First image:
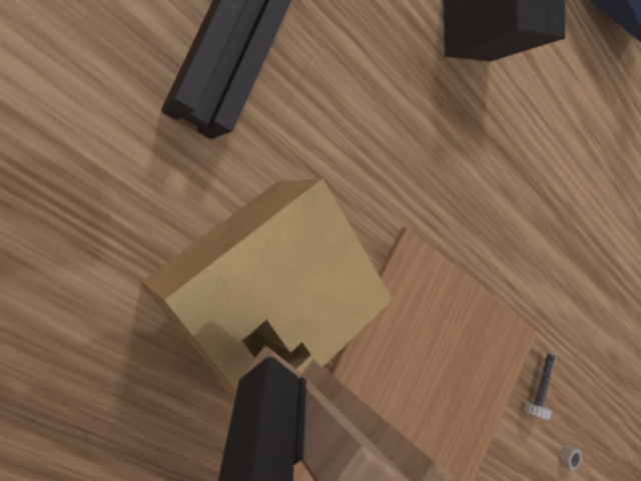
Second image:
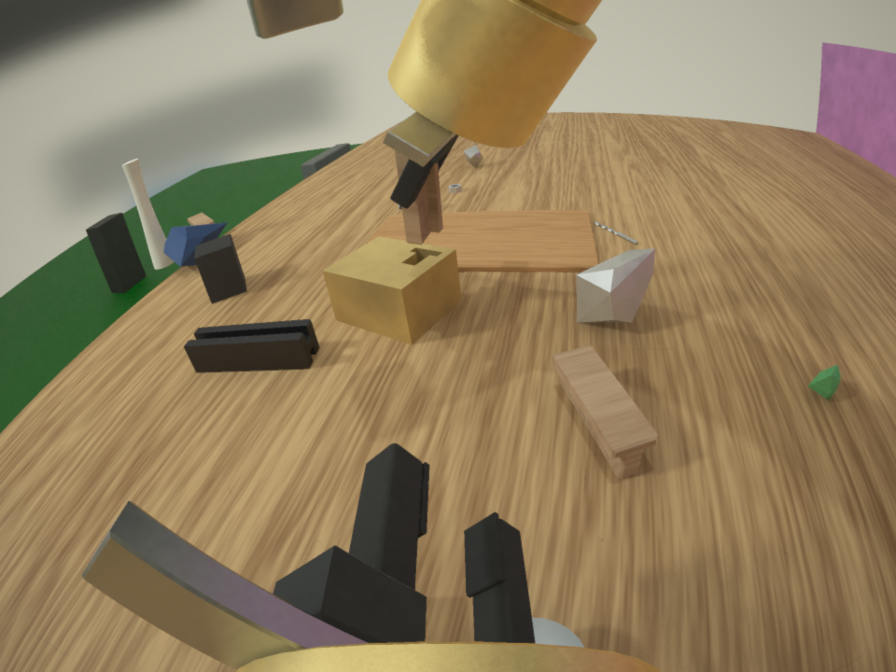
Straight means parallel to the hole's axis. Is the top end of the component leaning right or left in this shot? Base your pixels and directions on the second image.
Right.

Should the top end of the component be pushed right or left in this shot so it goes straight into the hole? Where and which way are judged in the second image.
Left.

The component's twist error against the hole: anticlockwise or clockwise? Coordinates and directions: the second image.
The twist error is anticlockwise.

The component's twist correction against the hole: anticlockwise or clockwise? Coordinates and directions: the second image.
The twist correction is clockwise.

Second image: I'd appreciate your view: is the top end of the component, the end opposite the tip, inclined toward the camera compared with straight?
Yes

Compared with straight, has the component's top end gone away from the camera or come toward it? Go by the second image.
Toward

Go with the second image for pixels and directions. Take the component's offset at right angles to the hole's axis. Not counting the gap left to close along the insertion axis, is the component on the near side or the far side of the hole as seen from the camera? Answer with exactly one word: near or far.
near

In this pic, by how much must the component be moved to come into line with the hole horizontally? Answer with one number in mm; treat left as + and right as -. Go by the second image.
+3.3 mm

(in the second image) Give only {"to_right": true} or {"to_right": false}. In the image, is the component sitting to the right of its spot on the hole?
{"to_right": true}
